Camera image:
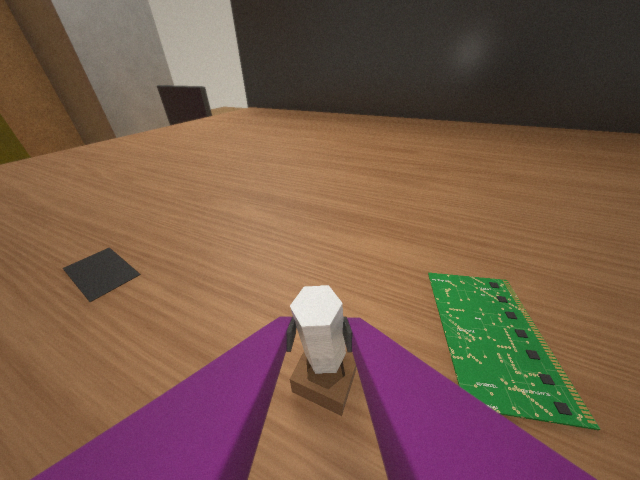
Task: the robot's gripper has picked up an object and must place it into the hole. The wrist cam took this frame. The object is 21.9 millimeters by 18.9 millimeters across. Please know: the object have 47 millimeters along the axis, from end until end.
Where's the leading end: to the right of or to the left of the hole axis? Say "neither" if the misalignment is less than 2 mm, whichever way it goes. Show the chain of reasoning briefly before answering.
Leading end at (325, 354), hole at (325, 366)
Gap along the axis ≈ 1.6 mm
Pushed straight in, it lands at (325, 355)
Its miss has a component of 0.2 px to the right
Scale that way ≈ 1.87 px/mm
Offset = 0.2 / 1.87 = 0.1 mm
Final answer: neither

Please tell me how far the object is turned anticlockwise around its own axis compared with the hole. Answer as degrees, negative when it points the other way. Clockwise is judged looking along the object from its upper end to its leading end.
23

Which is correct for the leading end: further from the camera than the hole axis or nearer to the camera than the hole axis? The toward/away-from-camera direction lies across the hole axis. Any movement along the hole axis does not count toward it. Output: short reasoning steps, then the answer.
Leading end at (325, 354), hole at (325, 366)
Gap along the axis ≈ 1.6 mm
Pushed straight in, it lands at (325, 355)
Its miss has a component of 11.0 px further from the camera
Scale that way ≈ 1.85 px/mm
Offset = 11.0 / 1.85 = 5.9 mm
Final answer: further

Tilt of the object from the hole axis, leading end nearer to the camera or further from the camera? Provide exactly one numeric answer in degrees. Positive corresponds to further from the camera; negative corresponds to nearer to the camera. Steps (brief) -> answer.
Leading end at (325, 354)
30 mm back along its center line: (320, 325)
If it were straight, that would be at (325, 320)
The difference has a component of 5.6 px nearer to the camera
At about 1.86 px/mm, that's 5.6 / 1.86 = 3.0 mm
Its upper end leans asin(3.0 / 30) = 6° that way, so its leading end points further from the camera
Final answer: 6
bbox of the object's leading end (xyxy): [306, 337, 344, 373]
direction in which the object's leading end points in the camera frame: [0.10, 0.74, 0.66]
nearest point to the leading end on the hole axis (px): (325, 365)
